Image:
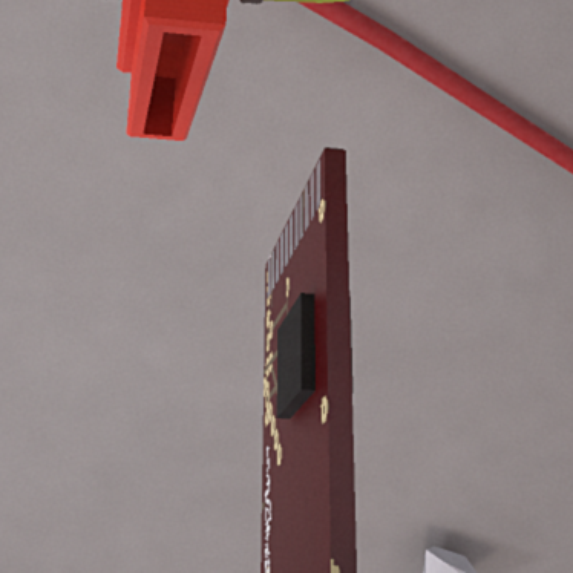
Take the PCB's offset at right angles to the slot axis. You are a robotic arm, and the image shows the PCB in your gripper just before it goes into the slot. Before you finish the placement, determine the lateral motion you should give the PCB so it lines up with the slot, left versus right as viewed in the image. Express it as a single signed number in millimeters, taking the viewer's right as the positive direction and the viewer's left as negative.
-11.5 mm
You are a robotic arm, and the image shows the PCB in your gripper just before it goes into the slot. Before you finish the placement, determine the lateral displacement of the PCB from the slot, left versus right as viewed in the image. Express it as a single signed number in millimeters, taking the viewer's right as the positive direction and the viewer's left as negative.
+11.5 mm
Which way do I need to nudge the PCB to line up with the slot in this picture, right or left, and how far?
Left, 11.5 mm
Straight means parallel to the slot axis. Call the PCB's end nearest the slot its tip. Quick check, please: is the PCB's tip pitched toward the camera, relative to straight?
No
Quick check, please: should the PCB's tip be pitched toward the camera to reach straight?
Yes
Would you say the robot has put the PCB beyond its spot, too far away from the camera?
Yes
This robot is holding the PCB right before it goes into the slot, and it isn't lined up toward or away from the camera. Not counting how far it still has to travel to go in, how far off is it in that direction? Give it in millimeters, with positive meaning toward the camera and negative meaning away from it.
-2.0 mm
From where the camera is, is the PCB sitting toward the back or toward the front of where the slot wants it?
back
